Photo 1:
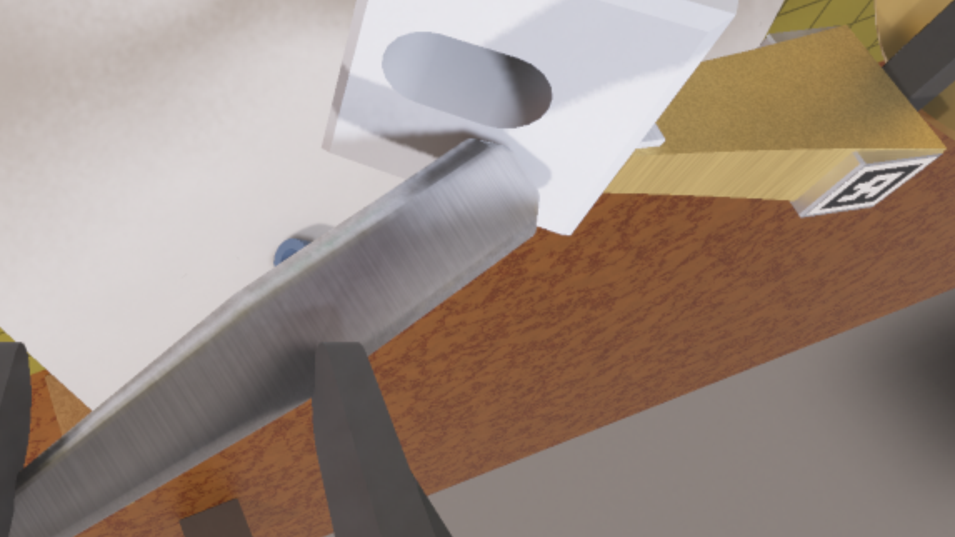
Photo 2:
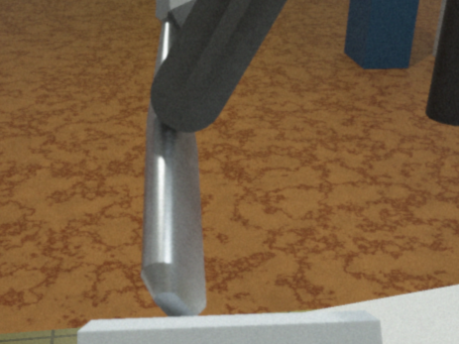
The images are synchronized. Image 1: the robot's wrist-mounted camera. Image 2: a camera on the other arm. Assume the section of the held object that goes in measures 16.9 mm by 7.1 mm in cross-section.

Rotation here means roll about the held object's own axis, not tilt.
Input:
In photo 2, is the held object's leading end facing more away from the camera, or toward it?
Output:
Toward

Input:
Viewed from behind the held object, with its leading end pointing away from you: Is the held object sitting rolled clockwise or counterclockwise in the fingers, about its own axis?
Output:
Clockwise

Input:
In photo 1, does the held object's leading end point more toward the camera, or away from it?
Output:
Away
